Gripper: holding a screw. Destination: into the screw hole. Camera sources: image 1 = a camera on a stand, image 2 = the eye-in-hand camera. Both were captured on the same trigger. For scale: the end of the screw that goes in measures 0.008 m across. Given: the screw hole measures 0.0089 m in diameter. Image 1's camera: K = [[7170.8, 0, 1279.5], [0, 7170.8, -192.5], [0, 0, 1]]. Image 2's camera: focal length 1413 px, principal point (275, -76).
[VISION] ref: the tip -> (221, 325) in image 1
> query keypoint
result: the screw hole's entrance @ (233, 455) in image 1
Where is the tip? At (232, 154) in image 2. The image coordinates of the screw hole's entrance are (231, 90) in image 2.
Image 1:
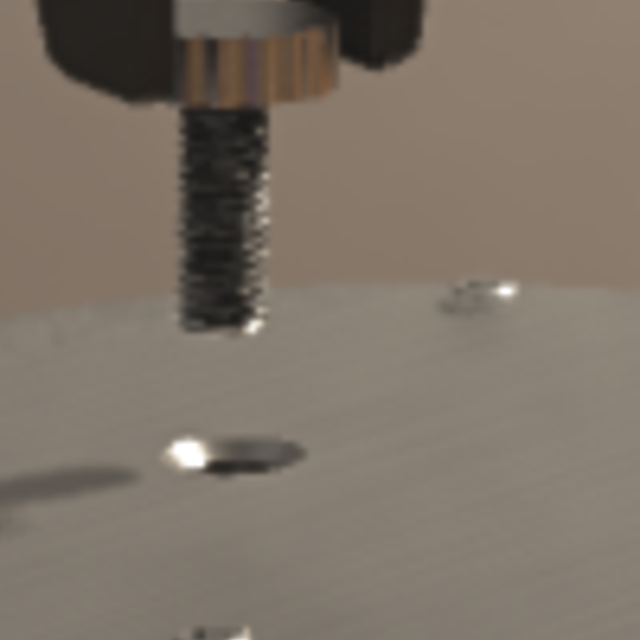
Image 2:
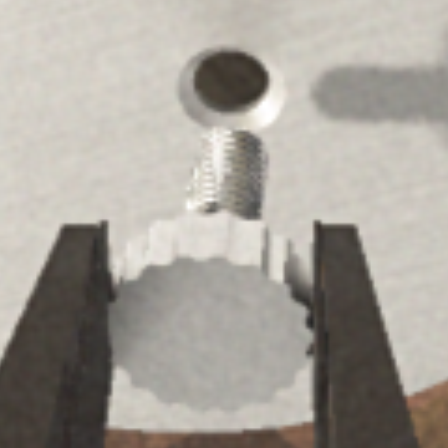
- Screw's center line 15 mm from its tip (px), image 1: (223, 152)
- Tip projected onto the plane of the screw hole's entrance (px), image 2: (237, 92)
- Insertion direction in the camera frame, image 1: [0.00, 0.98, 0.18]
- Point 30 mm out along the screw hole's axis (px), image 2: (215, 271)
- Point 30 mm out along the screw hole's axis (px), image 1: (226, 112)
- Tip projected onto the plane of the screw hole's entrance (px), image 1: (224, 456)
